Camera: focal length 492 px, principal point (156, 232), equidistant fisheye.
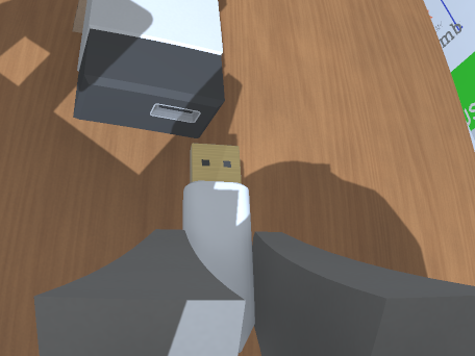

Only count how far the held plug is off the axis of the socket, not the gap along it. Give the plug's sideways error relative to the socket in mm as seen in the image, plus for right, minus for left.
+10 mm
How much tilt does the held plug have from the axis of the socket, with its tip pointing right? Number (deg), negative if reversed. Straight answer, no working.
1
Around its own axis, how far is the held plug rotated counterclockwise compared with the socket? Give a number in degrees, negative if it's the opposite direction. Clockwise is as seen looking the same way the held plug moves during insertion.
13
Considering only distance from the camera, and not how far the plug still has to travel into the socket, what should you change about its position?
Move it farther from the camera
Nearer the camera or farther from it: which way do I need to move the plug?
Farther from it.
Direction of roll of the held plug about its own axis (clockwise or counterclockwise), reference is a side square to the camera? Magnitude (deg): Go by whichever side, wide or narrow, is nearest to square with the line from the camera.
10 deg clockwise
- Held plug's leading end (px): (214, 148)
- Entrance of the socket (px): (175, 113)
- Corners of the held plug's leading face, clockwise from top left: (191, 142), (239, 145), (235, 154), (189, 151)
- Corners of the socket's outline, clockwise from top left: (155, 104), (199, 112), (193, 122), (150, 114)
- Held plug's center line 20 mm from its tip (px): (216, 220)
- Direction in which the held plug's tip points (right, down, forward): [0.02, -0.92, 0.38]
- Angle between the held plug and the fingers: 46 deg
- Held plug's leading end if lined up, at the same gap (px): (175, 159)
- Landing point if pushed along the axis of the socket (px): (211, 102)
